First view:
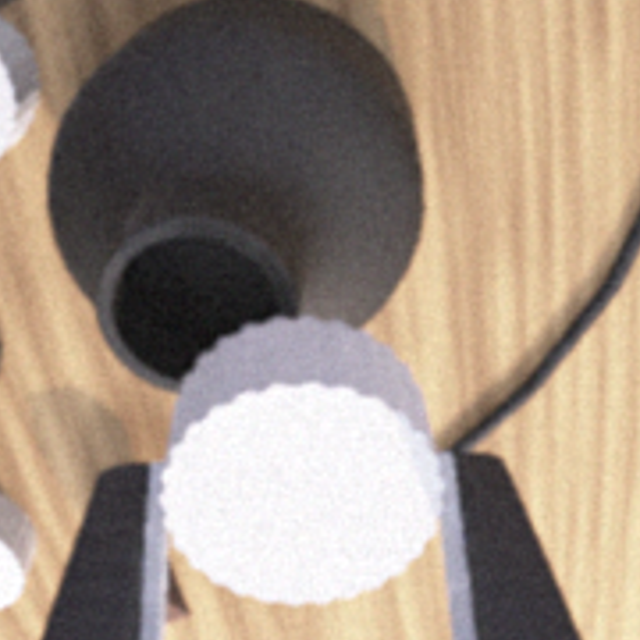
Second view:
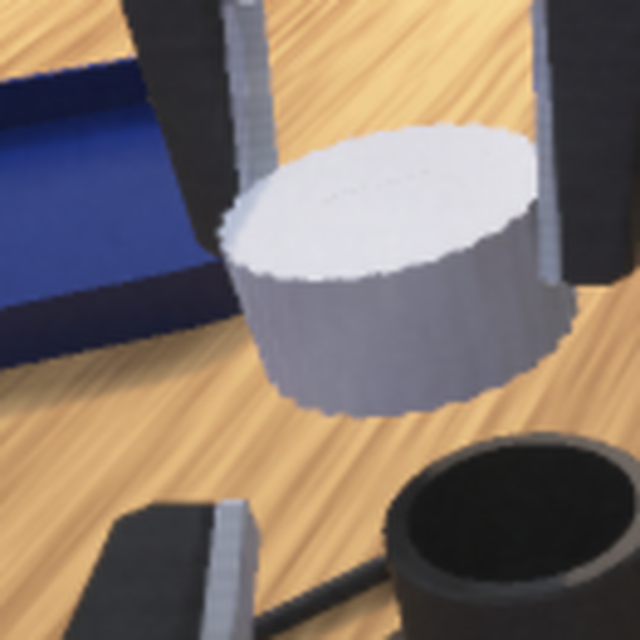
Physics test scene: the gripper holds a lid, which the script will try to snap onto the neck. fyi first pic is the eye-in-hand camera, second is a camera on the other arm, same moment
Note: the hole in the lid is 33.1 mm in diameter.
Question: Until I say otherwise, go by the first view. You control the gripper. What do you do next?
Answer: Swing the lid's back end 4 deg to the left and 2 deg further from the camera, pivoting on its leading end. Shift the lid 18.9 mm to the left and 7.0 mm nearer to the camera. Then guide it straight on.
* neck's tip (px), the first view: (194, 314)
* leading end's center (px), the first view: (300, 429)
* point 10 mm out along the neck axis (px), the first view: (183, 347)
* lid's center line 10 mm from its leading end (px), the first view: (301, 471)
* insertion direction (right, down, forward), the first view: [0.04, -0.65, 0.76]
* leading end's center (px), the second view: (422, 329)
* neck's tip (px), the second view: (522, 509)
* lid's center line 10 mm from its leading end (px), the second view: (400, 252)
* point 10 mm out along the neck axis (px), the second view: (510, 437)
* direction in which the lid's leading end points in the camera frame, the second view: [0.15, 0.78, 0.61]
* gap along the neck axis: 14.2 mm
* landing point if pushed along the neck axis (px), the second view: (441, 430)
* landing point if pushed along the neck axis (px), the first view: (305, 376)
